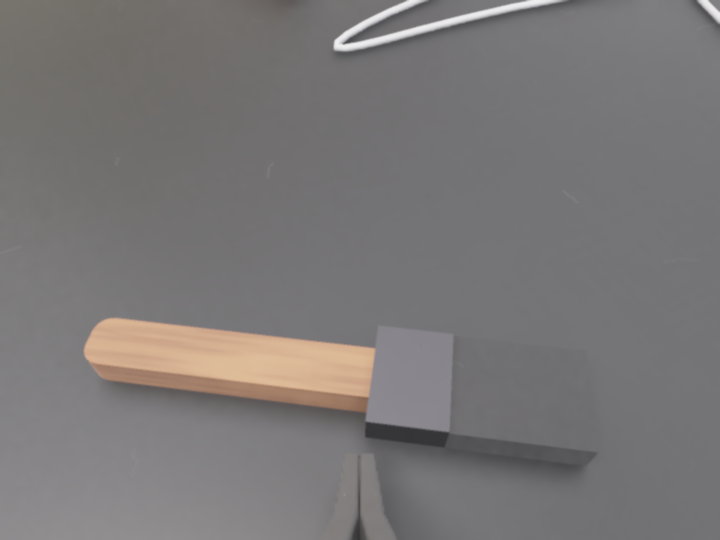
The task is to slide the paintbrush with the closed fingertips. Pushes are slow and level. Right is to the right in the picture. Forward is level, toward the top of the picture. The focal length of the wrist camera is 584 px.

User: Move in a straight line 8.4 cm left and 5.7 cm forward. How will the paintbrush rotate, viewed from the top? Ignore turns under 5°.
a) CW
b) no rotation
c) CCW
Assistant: a

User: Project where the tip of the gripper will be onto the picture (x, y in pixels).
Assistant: (122, 326)

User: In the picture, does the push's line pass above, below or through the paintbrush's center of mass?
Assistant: Below it

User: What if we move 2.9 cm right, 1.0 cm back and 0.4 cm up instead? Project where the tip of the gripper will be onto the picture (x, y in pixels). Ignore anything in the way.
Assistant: (461, 522)

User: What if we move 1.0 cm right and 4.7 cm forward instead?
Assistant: (389, 351)
